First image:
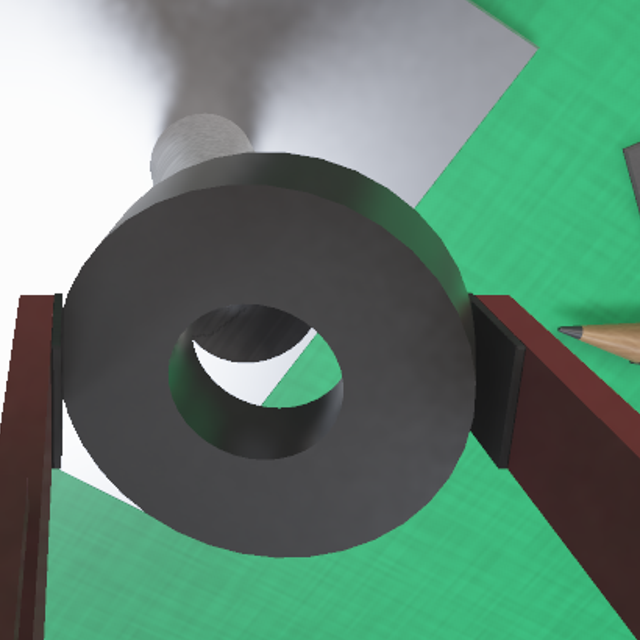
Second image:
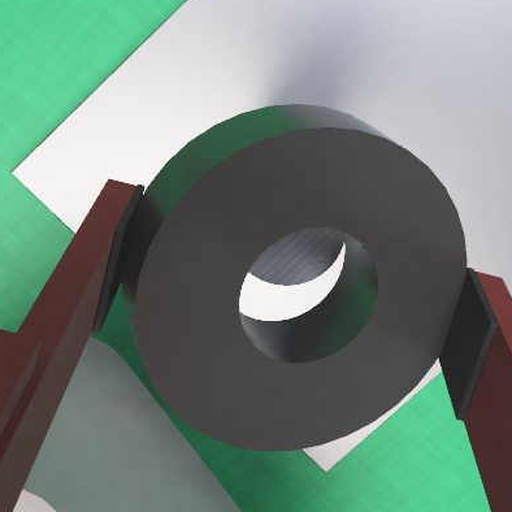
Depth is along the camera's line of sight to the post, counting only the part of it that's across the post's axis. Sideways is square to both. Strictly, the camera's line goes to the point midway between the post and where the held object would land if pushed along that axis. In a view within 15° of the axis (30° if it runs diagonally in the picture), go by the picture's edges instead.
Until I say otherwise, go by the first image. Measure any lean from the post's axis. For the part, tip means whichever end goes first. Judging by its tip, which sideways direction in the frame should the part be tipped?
Left

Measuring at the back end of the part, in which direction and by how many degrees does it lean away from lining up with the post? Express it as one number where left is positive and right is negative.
+17°

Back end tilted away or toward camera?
toward

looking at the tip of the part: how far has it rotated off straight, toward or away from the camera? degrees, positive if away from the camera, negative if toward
+7°

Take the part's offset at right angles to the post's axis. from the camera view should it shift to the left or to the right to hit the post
to the left

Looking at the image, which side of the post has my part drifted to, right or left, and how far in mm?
Right, 0.9 mm

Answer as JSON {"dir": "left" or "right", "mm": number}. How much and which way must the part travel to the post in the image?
{"dir": "left", "mm": 0.9}

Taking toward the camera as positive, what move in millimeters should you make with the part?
-0.6 mm

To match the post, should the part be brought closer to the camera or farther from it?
Farther
